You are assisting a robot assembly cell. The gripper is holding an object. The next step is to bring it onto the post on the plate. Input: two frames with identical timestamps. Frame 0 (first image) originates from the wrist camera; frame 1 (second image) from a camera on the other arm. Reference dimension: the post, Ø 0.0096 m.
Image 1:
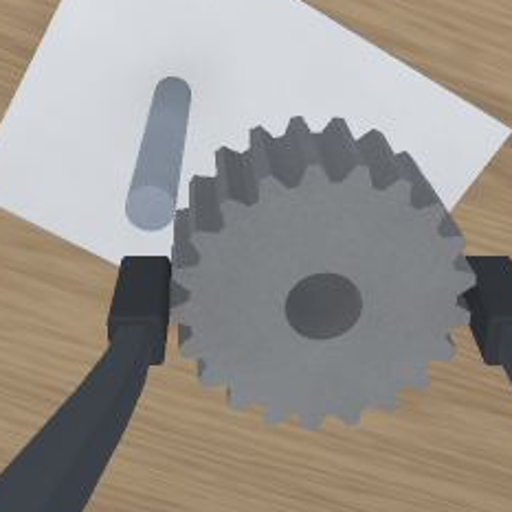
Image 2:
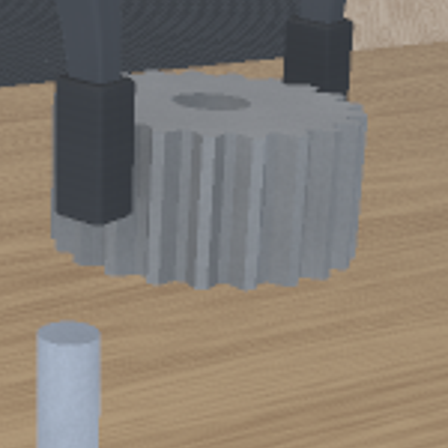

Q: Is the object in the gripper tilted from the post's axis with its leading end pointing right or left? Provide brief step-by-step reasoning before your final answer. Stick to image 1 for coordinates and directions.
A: Leading end at (306, 244)
20 mm back along its center line: (320, 297)
If it were straight, that would be at (314, 299)
The difference has a component of 6.4 px right
At about 6.04 px/mm, that's 6.4 / 6.04 = 1.1 mm
Its back end leans asin(1.1 / 20) = 3° that way, so its leading end points left
Answer: Left
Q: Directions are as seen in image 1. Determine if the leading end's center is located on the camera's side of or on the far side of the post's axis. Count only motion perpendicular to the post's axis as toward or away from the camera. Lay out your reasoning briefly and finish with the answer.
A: Image 1: leading end at (306, 244), post at (150, 209)
Image 2: leading end at (204, 243), post at (68, 333)
Let g be the gap along the axis, d the offset away from image 1's camera, and s the offset to the right in image 1
s ≈ 29.4 mm
In image 1 it looks 0.7 mm out along the axis: 0.43 g + 0.88 d - 0.18 s = 0.7
In image 2 it looks 14.9 mm out along the axis: 0.92 g - 0.26 d + 0.28 s = 14.9
Solving: g = 8.1 mm, d = 2.9 mm
Answer: Far side
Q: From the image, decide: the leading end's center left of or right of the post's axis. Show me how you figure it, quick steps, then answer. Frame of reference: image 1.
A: Leading end at (306, 244), post at (150, 209)
Gap along the axis ≈ 7.9 mm
Pushed straight on, it lands at (303, 225)
Its miss has a component of 153.6 px right
Scale that way ≈ 5.22 px/mm
Offset = 153.6 / 5.22 = 29.4 mm
Answer: Right
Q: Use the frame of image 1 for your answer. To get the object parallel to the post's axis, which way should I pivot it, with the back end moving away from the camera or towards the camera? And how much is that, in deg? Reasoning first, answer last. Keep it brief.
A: If it were straight, the object would be seen about 28° from end-on
It's seen about 27° from end-on
Its back end leans 28 - 27 = 1° towards the camera, so its leading end points away from the camera
Answer: 1° away
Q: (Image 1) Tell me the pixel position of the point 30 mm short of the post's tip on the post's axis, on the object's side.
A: (134, 287)
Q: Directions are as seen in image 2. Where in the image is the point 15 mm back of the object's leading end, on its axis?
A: (208, 153)
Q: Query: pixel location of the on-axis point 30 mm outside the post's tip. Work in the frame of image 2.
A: (69, 143)
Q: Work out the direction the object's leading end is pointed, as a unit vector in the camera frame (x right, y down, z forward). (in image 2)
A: [-0.07, 0.92, 0.39]
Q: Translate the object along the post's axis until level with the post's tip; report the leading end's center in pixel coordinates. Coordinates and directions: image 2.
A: (202, 288)
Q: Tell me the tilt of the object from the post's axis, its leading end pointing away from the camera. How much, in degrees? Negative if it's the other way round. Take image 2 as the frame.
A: -3
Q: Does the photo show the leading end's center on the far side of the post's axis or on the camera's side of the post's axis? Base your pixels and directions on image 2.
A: Far side
